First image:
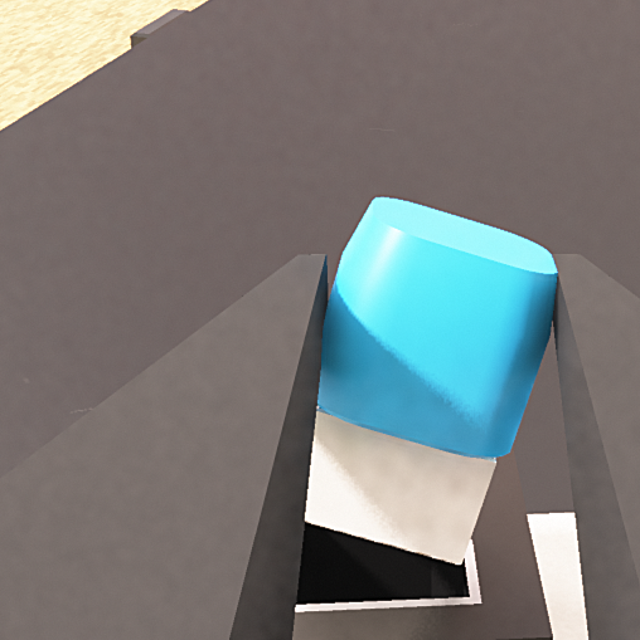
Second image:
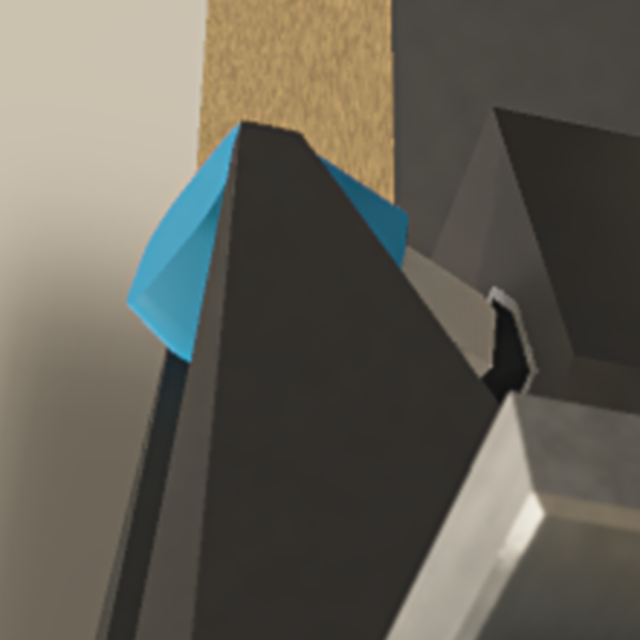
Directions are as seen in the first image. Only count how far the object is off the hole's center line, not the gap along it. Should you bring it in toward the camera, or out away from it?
In toward the camera
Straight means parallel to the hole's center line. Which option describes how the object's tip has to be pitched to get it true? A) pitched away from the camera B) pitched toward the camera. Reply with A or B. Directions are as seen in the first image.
A
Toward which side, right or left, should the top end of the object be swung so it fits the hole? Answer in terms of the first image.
left
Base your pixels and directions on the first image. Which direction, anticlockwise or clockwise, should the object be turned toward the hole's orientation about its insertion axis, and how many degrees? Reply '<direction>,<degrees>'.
anticlockwise,3.9
